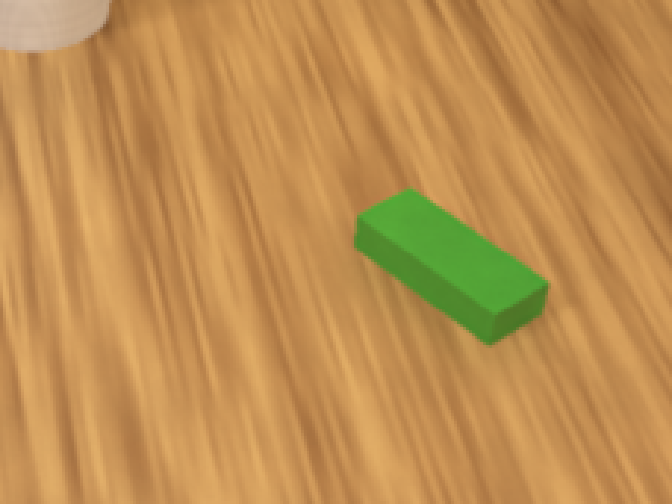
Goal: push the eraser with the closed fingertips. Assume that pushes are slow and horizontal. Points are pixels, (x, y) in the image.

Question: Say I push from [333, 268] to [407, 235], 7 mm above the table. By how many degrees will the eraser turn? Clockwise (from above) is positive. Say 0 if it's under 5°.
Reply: 34
